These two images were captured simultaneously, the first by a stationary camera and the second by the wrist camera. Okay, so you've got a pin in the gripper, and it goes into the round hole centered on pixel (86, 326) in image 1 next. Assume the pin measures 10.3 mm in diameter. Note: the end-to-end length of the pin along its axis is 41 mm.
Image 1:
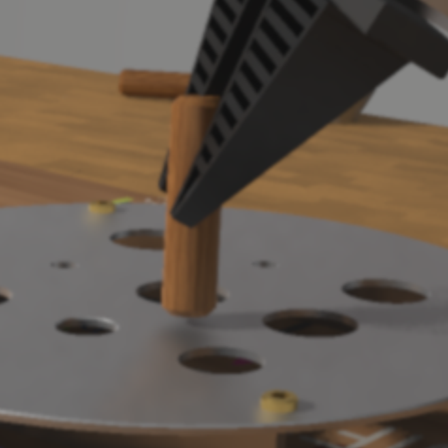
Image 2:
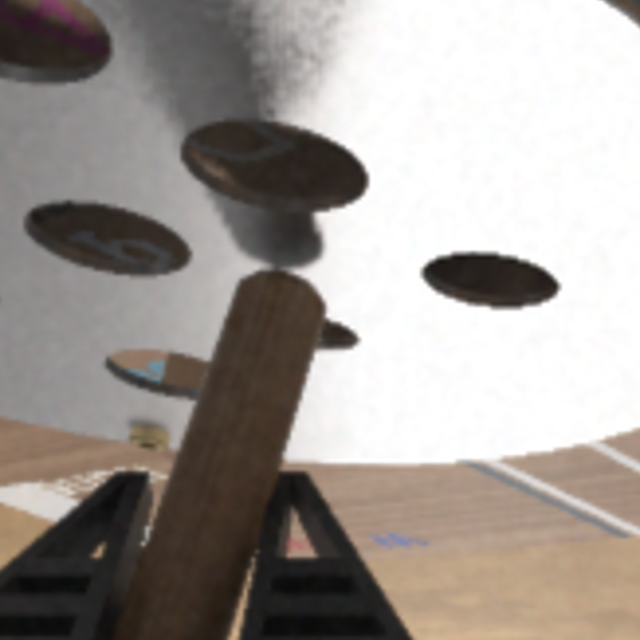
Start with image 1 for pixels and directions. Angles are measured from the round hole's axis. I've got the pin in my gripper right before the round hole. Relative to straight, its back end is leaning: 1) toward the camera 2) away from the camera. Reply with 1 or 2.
2

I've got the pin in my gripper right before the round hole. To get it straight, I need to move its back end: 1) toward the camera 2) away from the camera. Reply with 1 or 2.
1

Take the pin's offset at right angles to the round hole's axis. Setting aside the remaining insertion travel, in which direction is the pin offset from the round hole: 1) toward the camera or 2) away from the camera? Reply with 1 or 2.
2

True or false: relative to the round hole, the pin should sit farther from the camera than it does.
False

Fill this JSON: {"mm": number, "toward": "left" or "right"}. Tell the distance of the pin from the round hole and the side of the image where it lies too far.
{"mm": 18.5, "toward": "right"}
